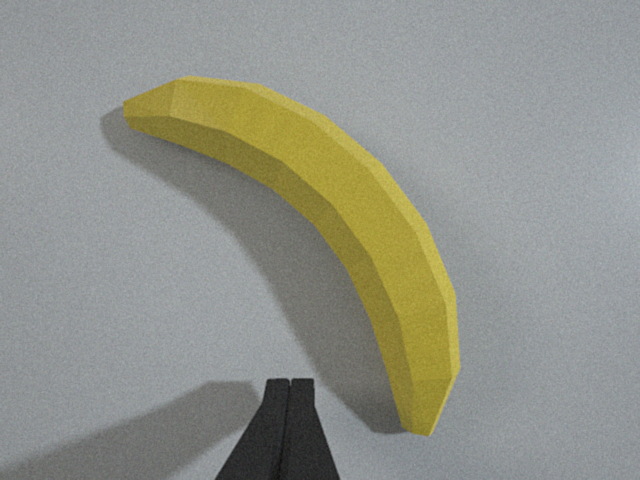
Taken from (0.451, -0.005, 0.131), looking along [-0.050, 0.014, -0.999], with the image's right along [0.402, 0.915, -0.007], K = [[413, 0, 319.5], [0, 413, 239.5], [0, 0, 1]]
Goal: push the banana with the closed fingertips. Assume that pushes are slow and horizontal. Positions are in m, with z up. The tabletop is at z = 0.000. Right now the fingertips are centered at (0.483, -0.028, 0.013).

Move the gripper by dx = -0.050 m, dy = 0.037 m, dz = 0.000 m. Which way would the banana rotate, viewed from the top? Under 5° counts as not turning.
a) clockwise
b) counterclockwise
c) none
b

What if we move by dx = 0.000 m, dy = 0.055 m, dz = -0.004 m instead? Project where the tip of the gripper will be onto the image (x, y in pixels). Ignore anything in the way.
(465, 314)

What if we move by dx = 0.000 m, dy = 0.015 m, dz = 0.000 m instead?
(341, 374)

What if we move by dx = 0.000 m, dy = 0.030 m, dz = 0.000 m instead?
(387, 353)

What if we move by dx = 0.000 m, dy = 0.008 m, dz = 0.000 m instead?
(317, 385)
